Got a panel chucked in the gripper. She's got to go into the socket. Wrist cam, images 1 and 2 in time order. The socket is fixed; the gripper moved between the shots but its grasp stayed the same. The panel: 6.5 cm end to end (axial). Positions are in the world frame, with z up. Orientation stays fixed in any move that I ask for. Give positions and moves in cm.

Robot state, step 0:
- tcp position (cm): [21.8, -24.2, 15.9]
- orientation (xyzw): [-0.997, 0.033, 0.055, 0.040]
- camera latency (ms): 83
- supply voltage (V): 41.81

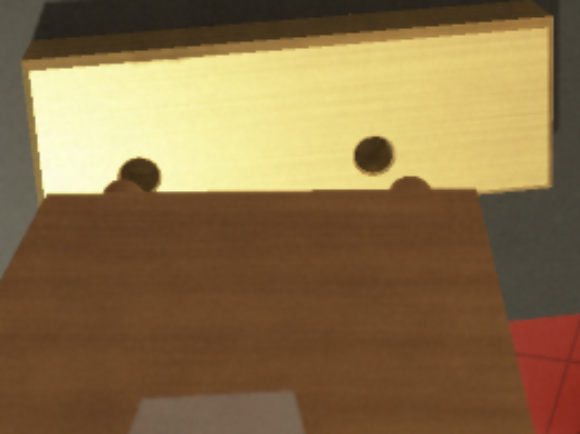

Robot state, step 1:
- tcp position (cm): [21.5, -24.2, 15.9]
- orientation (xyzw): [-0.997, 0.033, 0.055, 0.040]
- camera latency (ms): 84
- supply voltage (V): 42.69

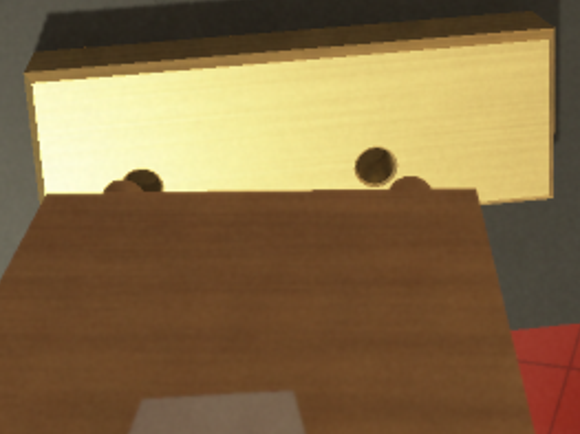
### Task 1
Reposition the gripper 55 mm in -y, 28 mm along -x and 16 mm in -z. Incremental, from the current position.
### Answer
[-2.8, -5.5, -1.6]
